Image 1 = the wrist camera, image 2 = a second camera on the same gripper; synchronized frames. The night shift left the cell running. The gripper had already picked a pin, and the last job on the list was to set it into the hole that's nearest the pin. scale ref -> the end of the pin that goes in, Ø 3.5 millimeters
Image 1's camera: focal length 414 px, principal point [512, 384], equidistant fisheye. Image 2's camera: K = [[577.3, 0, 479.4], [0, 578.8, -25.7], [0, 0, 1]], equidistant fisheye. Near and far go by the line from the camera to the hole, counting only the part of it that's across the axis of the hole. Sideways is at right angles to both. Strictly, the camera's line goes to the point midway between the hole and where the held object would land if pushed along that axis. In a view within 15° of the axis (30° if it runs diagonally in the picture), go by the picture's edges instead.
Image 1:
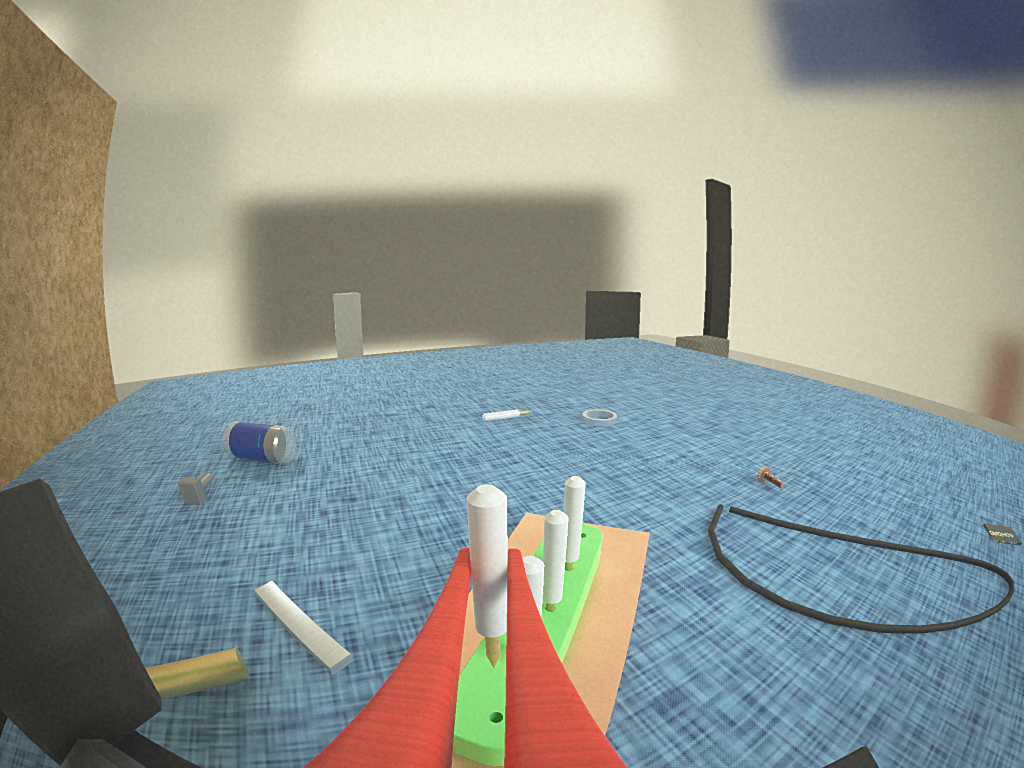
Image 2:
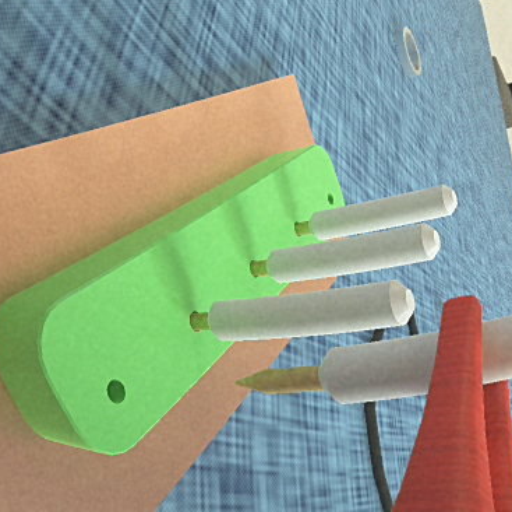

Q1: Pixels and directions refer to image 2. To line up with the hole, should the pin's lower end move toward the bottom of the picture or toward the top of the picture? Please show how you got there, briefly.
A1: Tip at [235, 382], hole at [116, 391]
Gap along the axis ≈ 23.0 mm
Pushed straight in, it lands at [122, 377]
Its miss has a component of 15.1 px toward the top of the picture
Scale that way ≈ 6.02 px/mm
Offset = 15.1 / 6.02 = 2.5 mm
So: Down
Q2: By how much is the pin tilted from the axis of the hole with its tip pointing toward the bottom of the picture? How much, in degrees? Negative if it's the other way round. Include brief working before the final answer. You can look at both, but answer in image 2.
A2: Tip at [235, 382]
30 mm back along its center line: [441, 361]
If it were straight, that would be at [441, 368]
The difference has a component of 7.3 px toward the top of the picture
At about 7.81 px/mm, that's 7.3 / 7.81 = 0.9 mm
Its rear end leans asin(0.9 / 30) = 2° that way, so its tip points toward the bottom of the picture
So: 2
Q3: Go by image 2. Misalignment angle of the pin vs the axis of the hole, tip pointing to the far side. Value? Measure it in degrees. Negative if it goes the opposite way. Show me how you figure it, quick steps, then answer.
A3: Tip at [235, 382]
30 mm back along its center line: [441, 361]
If it were straight, that would be at [441, 368]
The difference has a component of 1.3 px to the far side
At about 2.51 px/mm, that's 1.3 / 2.51 = 0.5 mm
Its rear end leans asin(0.5 / 30) = 1° that way, so its tip points to the near side
So: -1
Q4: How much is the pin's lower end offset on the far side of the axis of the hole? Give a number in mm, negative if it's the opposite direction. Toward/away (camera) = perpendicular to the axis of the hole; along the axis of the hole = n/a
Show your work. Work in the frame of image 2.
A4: Image 2: tip at [235, 382], hole at [116, 391]
Image 1: tip at [493, 666], hole at [496, 717]
Let g be the gap along the axis, d the offset away from image 2's camera, and s the offset downward in image 2
s ≈ -2.5 mm
In image 2 it looks 16.7 mm out along the axis: 0.68 g + 0.74 d + 0.01 s = 16.7
In image 1 it looks 0.2 mm across the axis (right is positive): 0.87 d + 0.5 s = 0.2
Solving: g = 22.8 mm, d = 1.7 mm
So: 1.7
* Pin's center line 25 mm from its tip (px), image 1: [490, 599]
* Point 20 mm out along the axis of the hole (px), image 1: [494, 681]
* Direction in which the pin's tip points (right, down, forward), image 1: [0.01, 0.98, 0.21]
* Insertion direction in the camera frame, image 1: [0.00, 0.97, 0.25]
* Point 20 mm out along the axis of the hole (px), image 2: [213, 399]
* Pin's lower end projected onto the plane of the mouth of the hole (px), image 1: [496, 709]
